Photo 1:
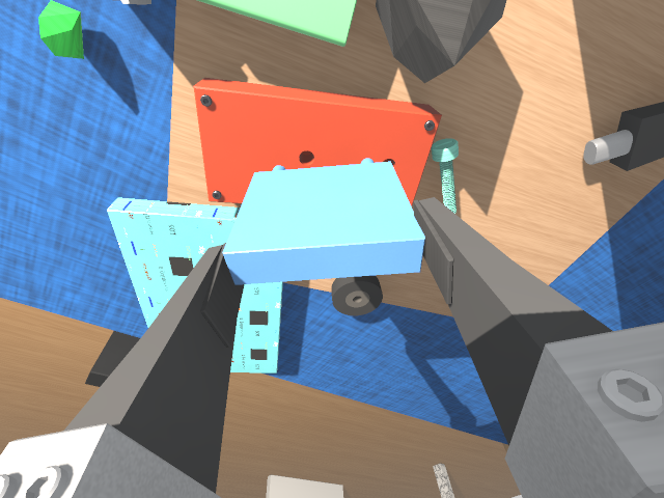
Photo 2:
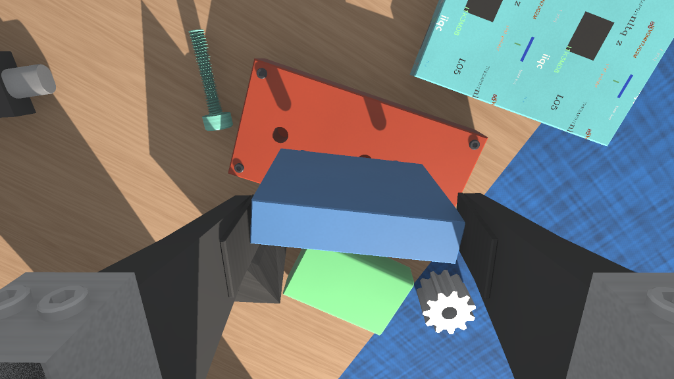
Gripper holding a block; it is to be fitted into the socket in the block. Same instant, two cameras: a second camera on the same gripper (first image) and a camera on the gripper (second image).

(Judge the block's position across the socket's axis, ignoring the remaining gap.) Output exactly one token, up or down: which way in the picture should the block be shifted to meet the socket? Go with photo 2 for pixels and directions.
up

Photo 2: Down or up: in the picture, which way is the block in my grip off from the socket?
down

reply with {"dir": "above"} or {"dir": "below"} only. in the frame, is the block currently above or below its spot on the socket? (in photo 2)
{"dir": "below"}

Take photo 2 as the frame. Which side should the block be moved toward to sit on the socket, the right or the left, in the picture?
left

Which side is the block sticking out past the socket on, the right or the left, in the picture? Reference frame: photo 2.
right

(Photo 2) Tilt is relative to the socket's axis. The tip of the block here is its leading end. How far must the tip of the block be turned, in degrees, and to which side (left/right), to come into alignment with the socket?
2.3 degrees, right

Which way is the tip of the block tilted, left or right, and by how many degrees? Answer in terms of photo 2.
Left, 2.3 degrees

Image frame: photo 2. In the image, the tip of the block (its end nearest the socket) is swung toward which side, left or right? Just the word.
left

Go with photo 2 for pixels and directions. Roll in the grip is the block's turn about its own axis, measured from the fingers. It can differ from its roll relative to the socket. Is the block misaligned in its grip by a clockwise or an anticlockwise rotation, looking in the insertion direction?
Clockwise

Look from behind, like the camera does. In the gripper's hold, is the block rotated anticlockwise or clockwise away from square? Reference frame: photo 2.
It's rotated clockwise by 8.2 degrees.

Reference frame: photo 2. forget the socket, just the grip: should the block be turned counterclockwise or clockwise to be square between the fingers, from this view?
counterclockwise

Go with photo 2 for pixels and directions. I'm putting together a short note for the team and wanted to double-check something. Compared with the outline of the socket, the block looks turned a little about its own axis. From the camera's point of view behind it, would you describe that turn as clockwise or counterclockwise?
Counterclockwise
